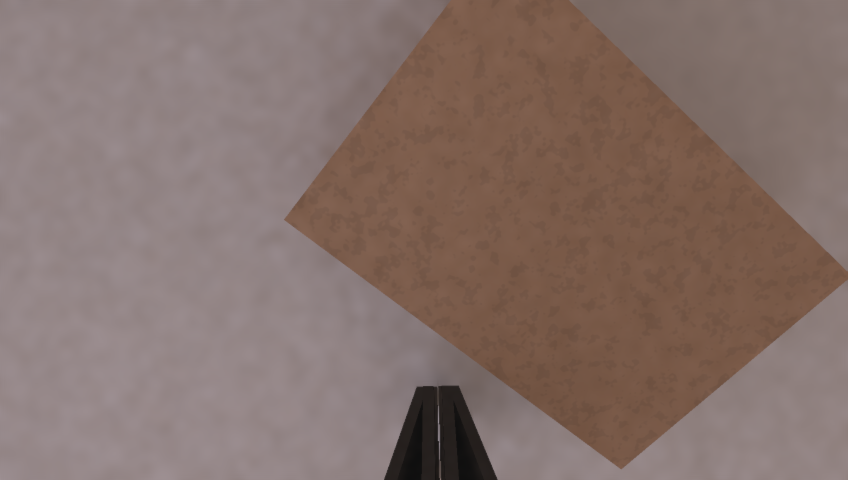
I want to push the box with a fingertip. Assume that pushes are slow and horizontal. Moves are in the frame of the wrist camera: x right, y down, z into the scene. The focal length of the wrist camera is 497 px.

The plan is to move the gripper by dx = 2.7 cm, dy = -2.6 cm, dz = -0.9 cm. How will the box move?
It slides, and turns counterclockwise by about 25° (seen from above).
